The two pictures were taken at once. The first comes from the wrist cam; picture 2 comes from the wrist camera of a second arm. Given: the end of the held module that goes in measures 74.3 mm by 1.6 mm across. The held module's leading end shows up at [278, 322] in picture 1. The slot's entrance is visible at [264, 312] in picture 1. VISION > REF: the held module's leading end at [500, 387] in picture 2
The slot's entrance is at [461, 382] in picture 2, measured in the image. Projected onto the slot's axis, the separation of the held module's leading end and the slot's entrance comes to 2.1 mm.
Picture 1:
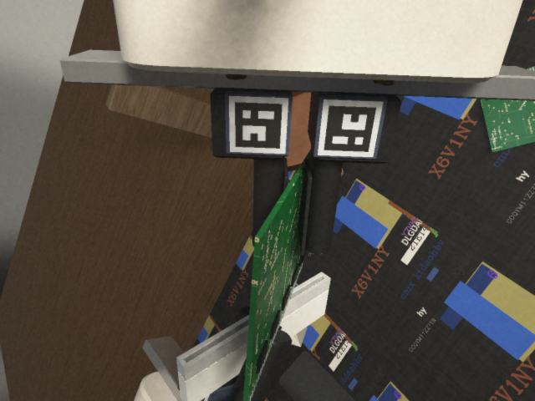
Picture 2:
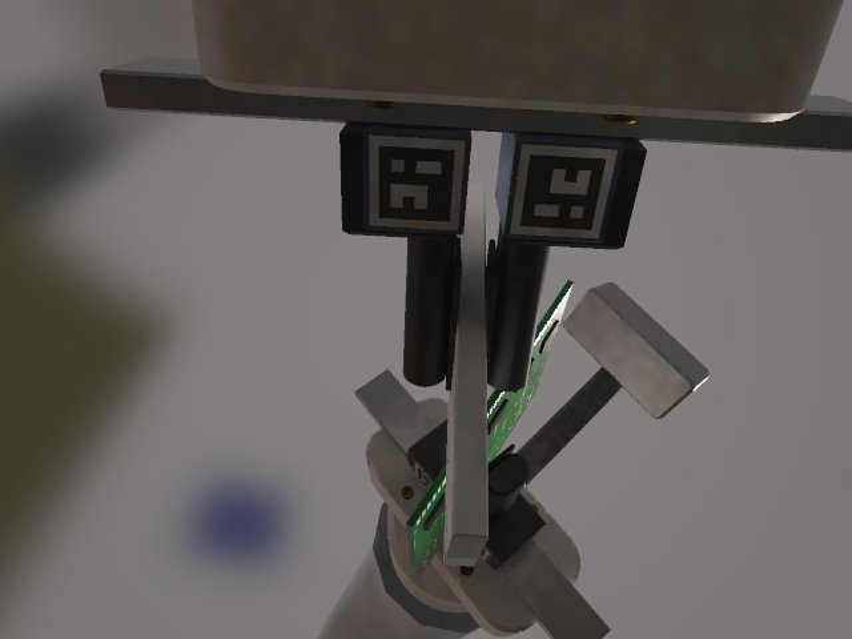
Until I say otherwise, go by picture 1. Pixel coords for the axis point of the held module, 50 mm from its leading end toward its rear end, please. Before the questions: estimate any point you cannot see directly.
[292, 217]

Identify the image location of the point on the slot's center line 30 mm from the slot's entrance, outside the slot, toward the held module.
[268, 254]

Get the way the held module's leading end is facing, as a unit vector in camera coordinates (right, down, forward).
[-0.08, 0.86, 0.50]

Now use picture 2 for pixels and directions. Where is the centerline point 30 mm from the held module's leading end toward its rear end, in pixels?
[489, 436]

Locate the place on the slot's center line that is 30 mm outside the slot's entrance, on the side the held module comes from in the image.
[452, 432]

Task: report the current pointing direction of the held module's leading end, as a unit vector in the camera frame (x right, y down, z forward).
[0.00, -0.54, -0.84]

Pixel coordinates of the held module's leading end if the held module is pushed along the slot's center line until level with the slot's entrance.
[501, 383]

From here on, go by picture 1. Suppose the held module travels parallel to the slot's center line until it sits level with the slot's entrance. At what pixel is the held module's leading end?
[278, 325]

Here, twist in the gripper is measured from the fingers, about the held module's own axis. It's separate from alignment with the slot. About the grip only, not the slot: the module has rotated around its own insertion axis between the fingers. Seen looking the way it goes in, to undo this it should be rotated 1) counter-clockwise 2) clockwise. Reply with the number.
1

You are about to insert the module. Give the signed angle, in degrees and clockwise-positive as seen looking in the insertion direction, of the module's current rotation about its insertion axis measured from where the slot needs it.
-31°

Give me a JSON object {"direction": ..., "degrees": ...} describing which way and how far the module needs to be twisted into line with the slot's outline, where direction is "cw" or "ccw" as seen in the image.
{"direction": "cw", "degrees": 31}

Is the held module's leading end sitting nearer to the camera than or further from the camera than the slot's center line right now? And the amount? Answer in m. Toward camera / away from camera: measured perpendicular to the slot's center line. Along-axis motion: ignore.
Nearer, 0.007 m

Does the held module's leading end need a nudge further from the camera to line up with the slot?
Yes

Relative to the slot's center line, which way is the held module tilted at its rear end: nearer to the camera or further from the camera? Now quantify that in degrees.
Nearer, 1°

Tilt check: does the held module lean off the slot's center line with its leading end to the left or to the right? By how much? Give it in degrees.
Left, 1°
